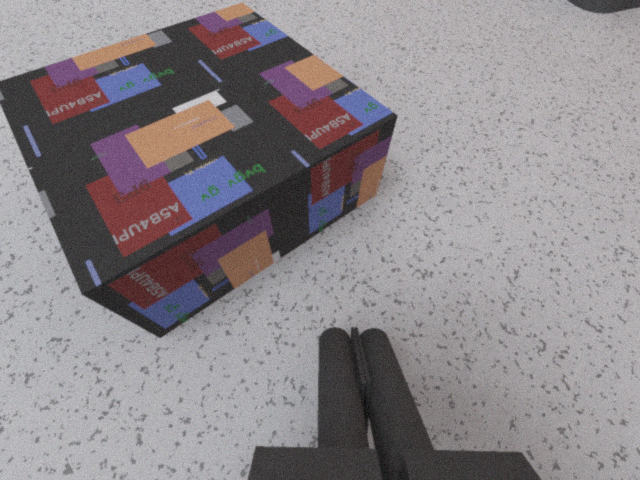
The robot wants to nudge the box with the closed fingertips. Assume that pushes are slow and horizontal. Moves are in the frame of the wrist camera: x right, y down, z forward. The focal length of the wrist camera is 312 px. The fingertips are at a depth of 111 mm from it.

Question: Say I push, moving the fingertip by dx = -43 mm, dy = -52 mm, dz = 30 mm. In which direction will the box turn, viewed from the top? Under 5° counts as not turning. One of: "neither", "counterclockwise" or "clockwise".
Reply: neither
